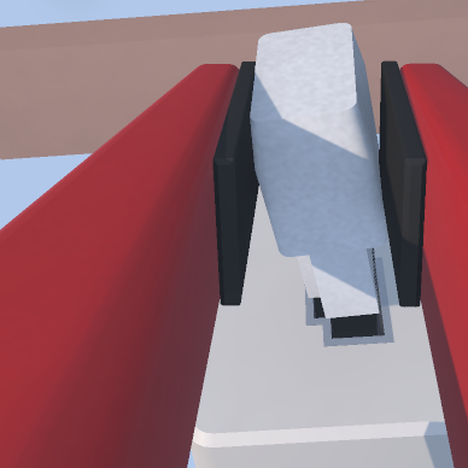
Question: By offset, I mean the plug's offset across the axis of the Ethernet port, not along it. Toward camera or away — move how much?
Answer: 2 mm away from the camera.
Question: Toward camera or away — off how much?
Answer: 2 mm toward the camera.
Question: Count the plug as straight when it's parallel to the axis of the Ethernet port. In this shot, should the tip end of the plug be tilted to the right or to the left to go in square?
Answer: It should be tilted to the left.
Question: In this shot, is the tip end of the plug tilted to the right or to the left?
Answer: It's tilted to the right.
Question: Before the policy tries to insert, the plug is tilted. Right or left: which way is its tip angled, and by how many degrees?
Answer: Right, 6 degrees
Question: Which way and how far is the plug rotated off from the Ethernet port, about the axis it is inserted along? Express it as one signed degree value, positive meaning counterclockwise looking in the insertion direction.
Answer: -2°
